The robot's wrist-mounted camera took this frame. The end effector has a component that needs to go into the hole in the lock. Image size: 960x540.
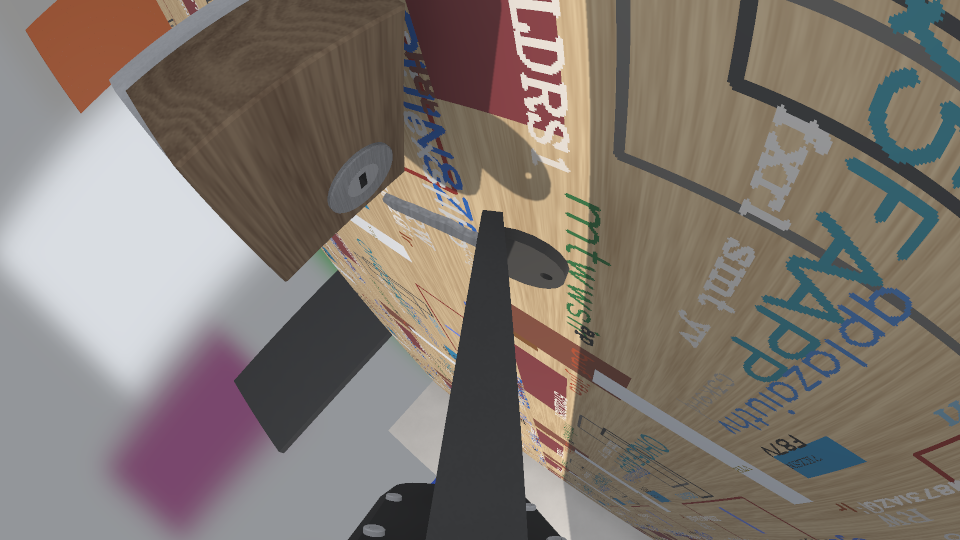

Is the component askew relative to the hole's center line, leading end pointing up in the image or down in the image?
Down

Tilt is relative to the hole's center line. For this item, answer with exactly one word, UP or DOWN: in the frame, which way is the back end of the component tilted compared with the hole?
UP

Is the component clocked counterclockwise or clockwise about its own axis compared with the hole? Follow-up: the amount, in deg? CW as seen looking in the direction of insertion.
2 degrees counterclockwise

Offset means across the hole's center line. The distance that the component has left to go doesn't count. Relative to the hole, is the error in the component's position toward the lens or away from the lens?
Away from the lens

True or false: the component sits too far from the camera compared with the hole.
True
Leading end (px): x=384, y=197
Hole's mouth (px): x=363, y=180
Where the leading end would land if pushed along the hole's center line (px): x=366, y=181
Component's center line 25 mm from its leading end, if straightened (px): x=444, y=249
